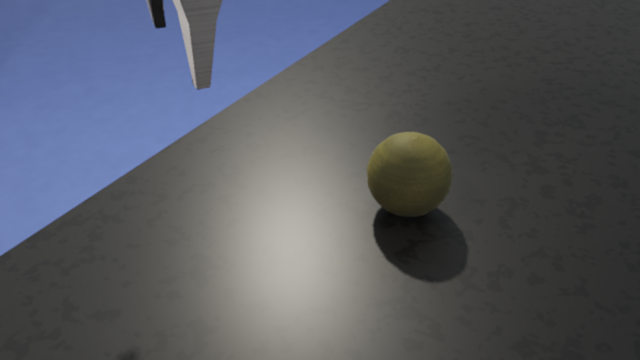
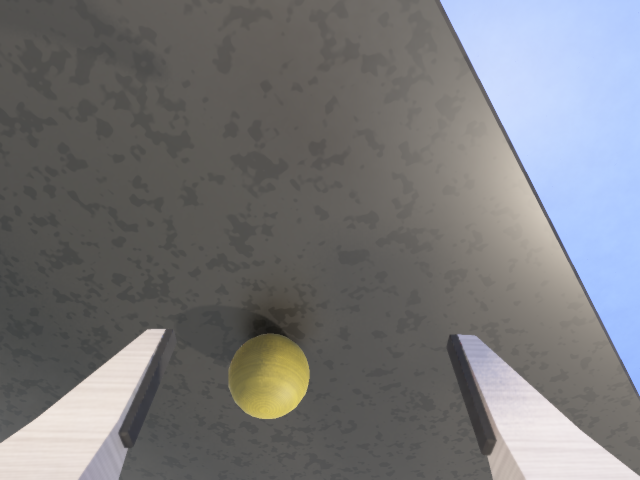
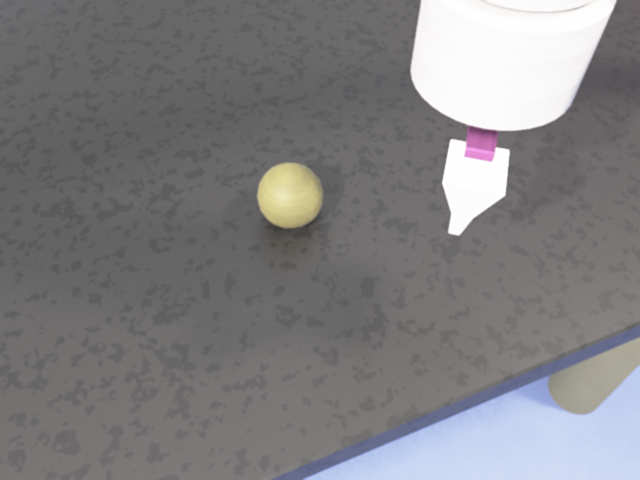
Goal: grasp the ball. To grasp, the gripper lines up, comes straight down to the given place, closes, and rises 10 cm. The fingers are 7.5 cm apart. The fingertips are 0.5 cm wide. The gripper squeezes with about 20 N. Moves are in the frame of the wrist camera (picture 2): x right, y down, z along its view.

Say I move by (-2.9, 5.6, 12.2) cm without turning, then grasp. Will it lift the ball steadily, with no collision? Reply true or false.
true

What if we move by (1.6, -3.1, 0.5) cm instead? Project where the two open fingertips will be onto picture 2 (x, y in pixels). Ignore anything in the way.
(238, 224) and (497, 228)

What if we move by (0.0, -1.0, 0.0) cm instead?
(175, 299) and (447, 304)

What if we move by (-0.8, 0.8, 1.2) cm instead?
(162, 351) and (407, 356)

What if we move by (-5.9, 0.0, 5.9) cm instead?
(84, 302) and (262, 305)

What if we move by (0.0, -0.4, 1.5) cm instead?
(192, 310) and (432, 315)

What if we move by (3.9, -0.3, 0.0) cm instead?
(318, 325) and (590, 330)

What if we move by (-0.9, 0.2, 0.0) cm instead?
(145, 340) and (415, 345)
